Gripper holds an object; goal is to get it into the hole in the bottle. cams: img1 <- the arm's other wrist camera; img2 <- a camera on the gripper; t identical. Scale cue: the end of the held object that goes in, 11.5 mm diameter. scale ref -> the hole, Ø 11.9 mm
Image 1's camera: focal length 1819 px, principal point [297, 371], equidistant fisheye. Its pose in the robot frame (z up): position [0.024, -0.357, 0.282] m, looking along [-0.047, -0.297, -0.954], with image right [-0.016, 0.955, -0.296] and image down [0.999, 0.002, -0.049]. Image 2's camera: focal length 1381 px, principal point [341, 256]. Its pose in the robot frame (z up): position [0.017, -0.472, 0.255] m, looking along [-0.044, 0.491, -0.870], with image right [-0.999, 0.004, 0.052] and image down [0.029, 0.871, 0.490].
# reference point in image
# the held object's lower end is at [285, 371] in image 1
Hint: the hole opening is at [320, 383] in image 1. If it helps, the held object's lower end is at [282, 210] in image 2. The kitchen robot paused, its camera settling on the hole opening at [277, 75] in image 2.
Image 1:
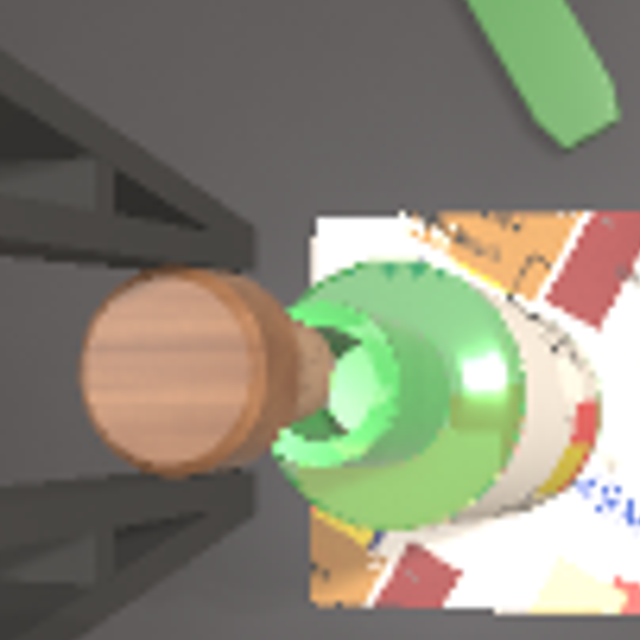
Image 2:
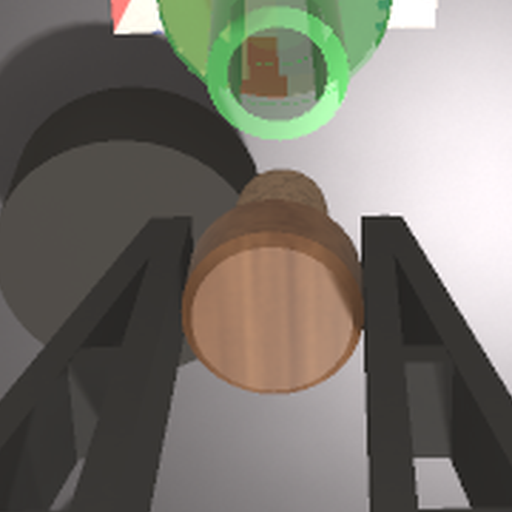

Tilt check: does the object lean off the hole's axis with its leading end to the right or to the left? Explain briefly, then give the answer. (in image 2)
Leading end at [282, 210]
20 mm back along its center line: [274, 297]
If it were straight, that would be at [285, 312]
The difference has a component of 10.9 px to the left
At about 11.09 px/mm, that's 10.9 / 11.09 = 1.0 mm
Its rear end leans asin(1.0 / 20) = 3° that way, so its leading end points to the right
=> Right

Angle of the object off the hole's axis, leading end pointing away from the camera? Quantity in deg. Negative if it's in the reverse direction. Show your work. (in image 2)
Leading end at [282, 210]
20 mm back along its center line: [274, 297]
If it were straight, that would be at [285, 312]
The difference has a component of 14.8 px nearer to the camera
At about 9.46 px/mm, that's 14.8 / 9.46 = 1.6 mm
Its rear end leans asin(1.6 / 20) = 5° that way, so its leading end points further from the camera
=> 5

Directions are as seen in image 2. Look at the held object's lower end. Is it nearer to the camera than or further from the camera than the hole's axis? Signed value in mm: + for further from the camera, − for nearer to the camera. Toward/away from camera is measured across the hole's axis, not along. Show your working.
Image 2: leading end at [282, 210], hole at [277, 75]
Image 1: leading end at [285, 371], hole at [320, 383]
Let g be the gap along the axis, d the offset away from image 2's camera, and s the offset to the right in image 2
s ≈ 0.0 mm
In image 2 it looks 13.8 mm out along the axis: 0.37 g + 0.93 d = 13.8
In image 1 it looks 3.2 mm out along the axis: 0.29 g - 0.95 d + 0.14 s = 3.2
Solving: g = 25.9 mm, d = 4.5 mm
=> 4.5
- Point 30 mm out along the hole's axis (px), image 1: [222, 369]
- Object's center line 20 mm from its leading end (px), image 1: [190, 371]
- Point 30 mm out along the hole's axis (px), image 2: [281, 189]
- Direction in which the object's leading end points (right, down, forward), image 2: [0.00, -0.42, 0.91]
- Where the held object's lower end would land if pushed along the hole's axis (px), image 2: [279, 110]
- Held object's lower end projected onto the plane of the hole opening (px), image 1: [362, 383]
